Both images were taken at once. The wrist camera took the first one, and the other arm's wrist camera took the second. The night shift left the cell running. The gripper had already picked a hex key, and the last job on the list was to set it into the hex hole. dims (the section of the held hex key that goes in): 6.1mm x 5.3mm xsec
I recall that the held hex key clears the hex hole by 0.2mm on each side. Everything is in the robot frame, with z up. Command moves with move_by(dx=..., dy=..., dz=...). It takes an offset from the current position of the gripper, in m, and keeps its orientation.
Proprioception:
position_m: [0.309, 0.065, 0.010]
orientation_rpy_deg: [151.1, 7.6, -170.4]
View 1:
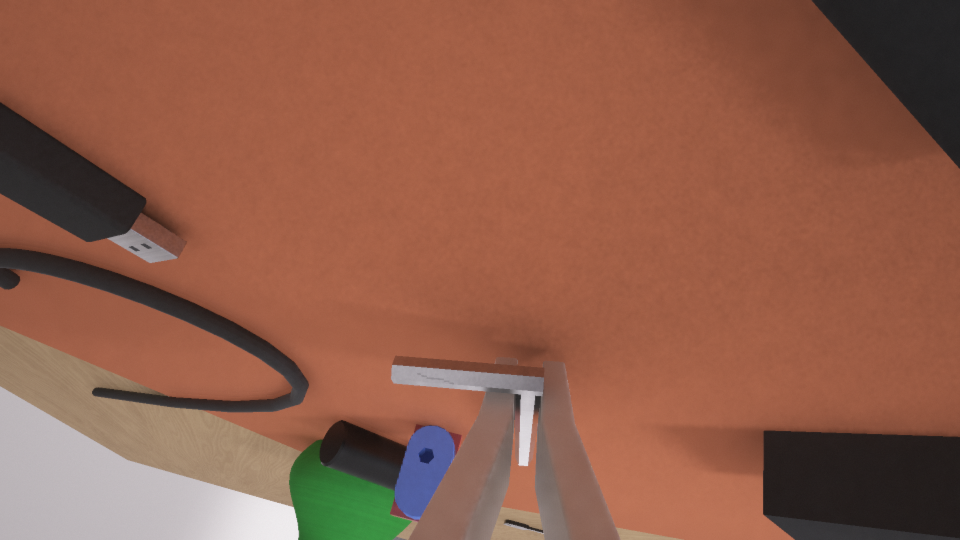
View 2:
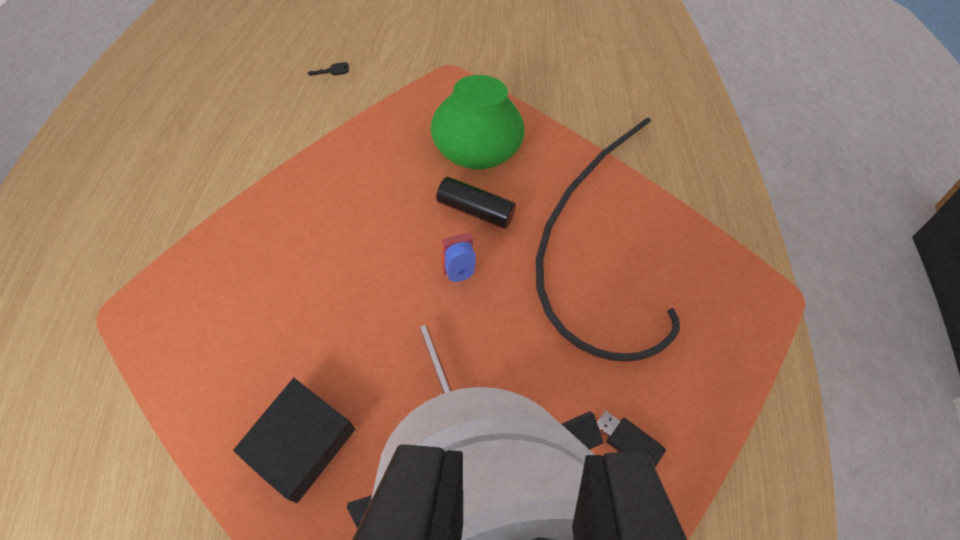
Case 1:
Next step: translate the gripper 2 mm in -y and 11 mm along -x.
move_by(dx=-0.011, dy=-0.002, dz=0.000)
